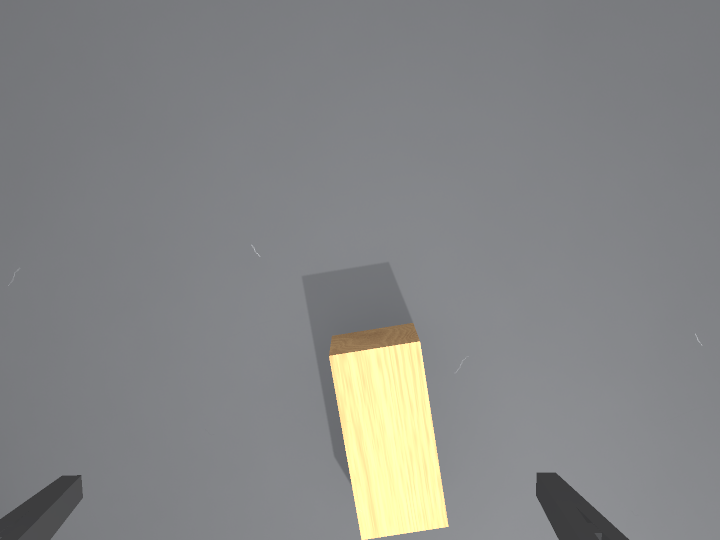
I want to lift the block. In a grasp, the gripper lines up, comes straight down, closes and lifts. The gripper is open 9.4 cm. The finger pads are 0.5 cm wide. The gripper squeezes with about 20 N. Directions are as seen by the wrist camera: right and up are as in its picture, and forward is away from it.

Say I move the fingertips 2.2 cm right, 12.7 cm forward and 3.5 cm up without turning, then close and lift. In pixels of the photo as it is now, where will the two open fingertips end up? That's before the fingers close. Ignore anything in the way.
[272, 294] and [504, 293]

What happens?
The fingers miss it, and close on air.

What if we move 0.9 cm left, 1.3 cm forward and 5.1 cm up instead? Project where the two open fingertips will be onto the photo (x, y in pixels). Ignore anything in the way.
[65, 244] and [479, 242]
